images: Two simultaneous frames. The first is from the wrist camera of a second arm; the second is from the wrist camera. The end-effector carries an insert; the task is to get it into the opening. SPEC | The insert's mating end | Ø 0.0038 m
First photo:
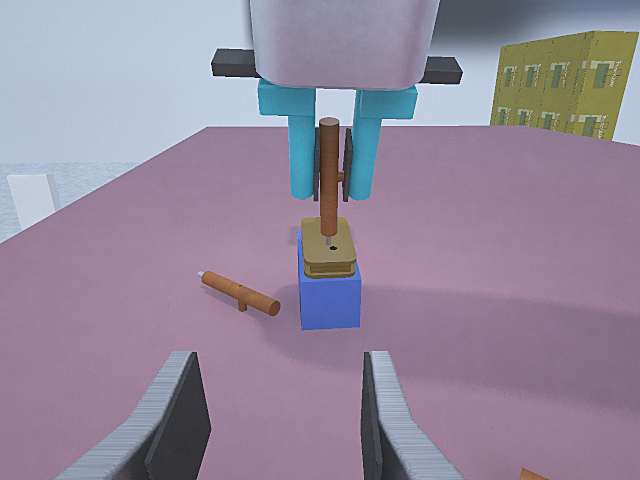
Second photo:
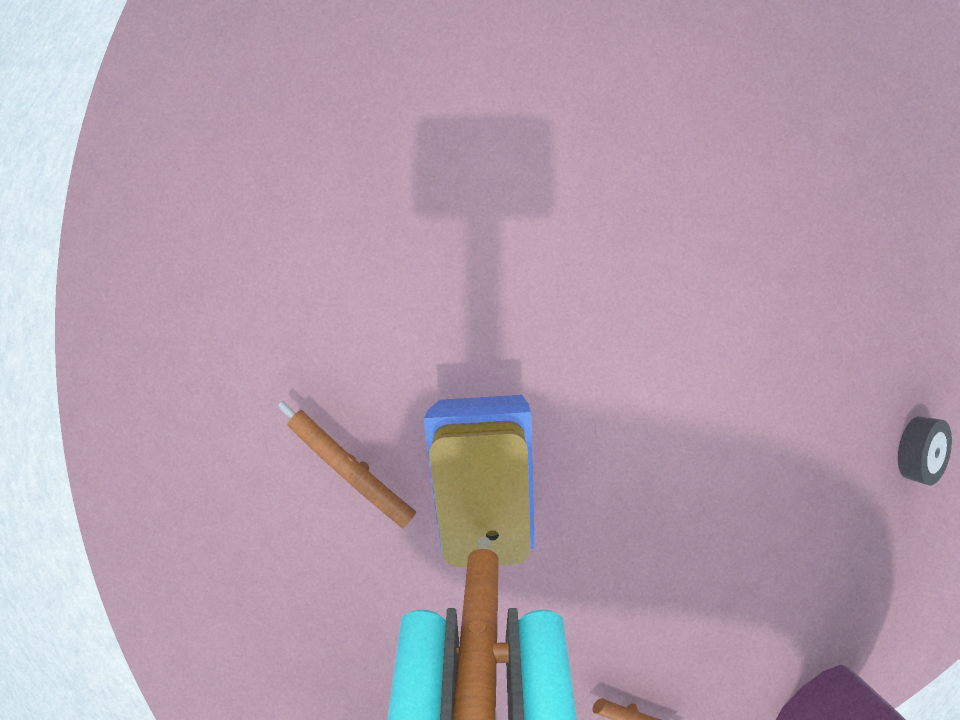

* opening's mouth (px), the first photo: [333, 248]
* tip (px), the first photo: [328, 243]
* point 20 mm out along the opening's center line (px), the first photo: [334, 218]
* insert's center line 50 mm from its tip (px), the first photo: [329, 167]
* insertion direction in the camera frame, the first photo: [-0.03, 0.84, 0.54]
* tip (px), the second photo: [484, 540]
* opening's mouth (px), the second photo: [492, 535]
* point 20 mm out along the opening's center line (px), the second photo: [492, 573]
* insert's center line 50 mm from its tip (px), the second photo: [476, 670]
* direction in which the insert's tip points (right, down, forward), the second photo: [0.04, -0.30, 0.95]
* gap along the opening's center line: 3.2 mm
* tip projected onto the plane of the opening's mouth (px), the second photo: [484, 535]
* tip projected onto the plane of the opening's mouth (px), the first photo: [328, 248]
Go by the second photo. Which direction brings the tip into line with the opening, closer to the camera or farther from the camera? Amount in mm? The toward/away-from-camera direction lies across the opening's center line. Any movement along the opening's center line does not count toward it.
farther, 0.1 mm
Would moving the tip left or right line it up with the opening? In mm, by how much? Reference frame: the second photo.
right, 2.7 mm
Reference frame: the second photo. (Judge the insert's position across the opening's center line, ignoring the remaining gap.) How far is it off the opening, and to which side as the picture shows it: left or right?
2.7 mm to the left
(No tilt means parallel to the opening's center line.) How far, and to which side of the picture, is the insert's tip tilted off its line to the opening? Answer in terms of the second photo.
1.6° to the right
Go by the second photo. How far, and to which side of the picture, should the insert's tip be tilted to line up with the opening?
1.6° to the left
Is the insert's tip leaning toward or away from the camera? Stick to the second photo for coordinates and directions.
It's leaning toward the camera.
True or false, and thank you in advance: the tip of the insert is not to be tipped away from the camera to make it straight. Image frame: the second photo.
False
